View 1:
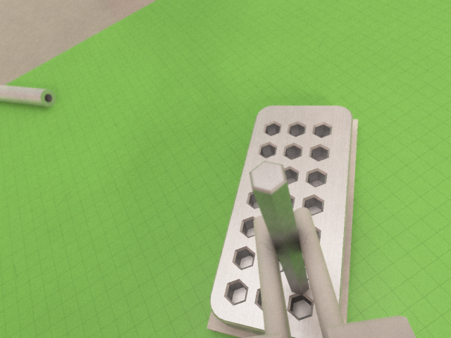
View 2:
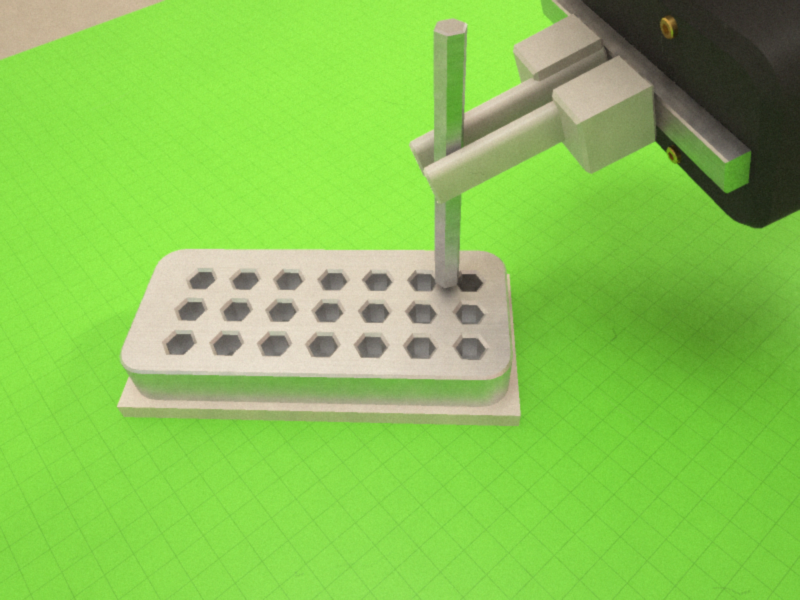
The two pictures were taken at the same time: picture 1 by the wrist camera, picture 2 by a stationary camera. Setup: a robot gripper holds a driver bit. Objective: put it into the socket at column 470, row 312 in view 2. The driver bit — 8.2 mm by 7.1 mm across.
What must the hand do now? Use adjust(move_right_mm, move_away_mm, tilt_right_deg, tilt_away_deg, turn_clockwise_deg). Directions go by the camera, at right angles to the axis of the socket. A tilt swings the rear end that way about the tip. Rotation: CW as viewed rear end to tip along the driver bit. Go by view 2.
adjust(7.7, -11.9, 0, 0, 20)
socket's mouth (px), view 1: (267, 298)
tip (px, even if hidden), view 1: (299, 285)
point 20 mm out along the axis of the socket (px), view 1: (258, 285)
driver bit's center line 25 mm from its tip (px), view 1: (293, 266)
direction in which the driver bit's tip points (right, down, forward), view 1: [0.26, 0.55, 0.79]
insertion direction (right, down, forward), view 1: [0.26, 0.55, 0.79]
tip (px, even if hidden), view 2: (446, 280)
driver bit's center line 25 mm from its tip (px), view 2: (447, 222)
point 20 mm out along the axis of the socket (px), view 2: (472, 267)
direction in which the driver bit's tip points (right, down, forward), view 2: [0.04, 0.66, 0.75]
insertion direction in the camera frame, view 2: [0.04, 0.66, 0.75]
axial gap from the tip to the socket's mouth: 1.5 mm
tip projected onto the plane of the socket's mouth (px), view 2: (446, 283)
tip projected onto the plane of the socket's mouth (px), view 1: (299, 286)
